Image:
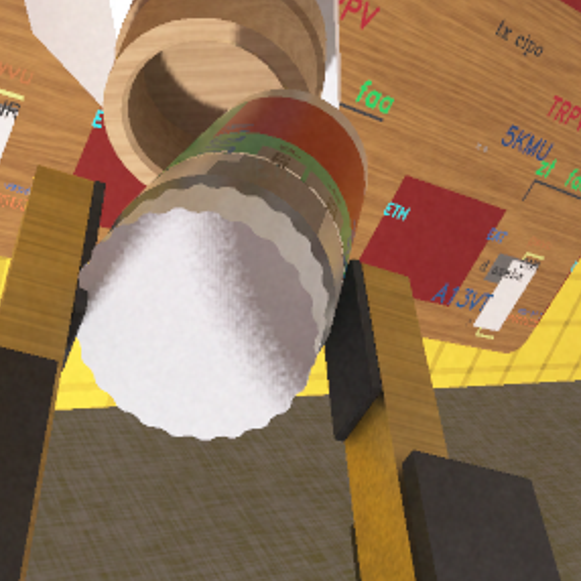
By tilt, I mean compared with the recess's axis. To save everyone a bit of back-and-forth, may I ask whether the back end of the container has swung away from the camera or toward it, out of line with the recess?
Toward
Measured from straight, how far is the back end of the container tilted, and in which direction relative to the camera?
16.0°, toward the camera
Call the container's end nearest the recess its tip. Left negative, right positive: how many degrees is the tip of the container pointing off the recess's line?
8.3°
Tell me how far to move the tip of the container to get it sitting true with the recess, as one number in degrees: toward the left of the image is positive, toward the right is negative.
8.3°
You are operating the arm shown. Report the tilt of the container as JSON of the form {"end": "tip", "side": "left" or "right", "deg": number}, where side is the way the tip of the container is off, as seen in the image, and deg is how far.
{"end": "tip", "side": "right", "deg": 8.3}
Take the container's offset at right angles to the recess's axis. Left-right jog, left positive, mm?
20 mm
